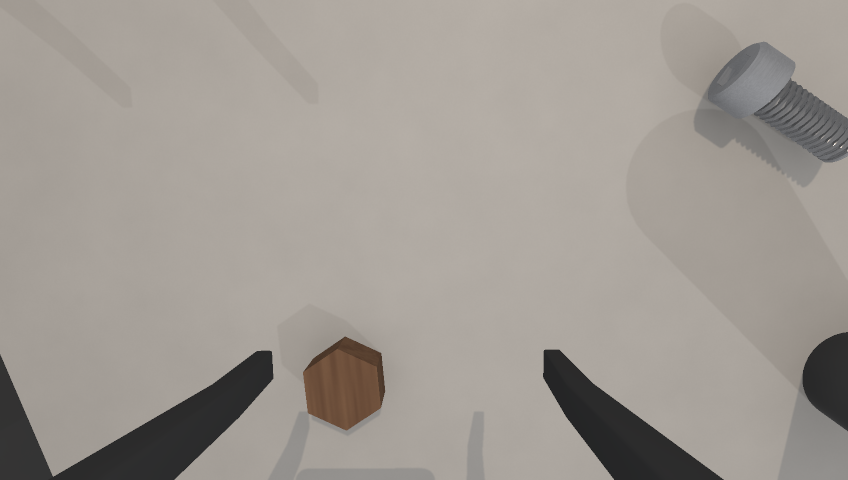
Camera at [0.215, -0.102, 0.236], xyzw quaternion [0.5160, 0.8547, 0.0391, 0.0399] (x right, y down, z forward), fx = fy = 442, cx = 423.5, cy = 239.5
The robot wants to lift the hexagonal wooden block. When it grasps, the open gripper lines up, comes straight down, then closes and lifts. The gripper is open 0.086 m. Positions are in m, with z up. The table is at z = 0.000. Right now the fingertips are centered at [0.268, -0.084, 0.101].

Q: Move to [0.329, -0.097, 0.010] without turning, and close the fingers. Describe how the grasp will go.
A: It's held firmly, and lifts cleanly.
